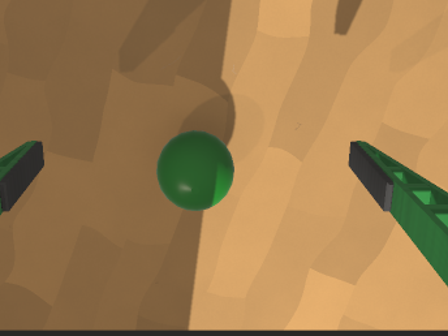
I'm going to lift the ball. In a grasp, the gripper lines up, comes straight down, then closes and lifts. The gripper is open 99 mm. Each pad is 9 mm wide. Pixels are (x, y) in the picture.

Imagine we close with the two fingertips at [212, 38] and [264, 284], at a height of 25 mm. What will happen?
The fingers miss it, and close on air.
